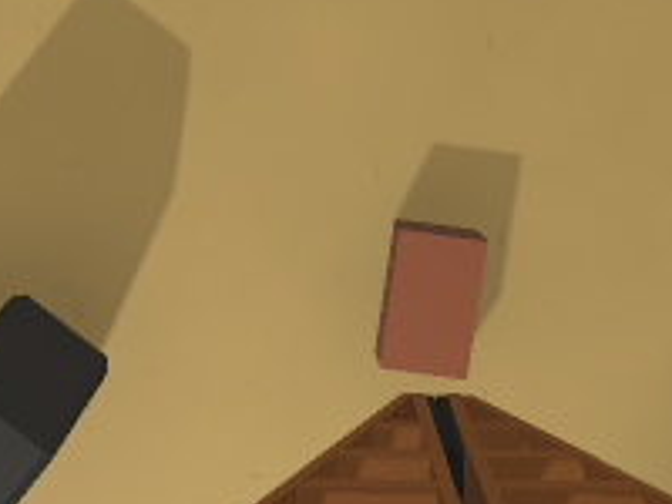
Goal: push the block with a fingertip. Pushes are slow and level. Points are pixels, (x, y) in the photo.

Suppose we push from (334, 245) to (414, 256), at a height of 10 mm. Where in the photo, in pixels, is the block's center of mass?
(430, 297)

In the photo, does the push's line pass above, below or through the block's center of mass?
Above it

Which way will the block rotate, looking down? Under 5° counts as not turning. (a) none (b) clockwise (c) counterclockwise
b
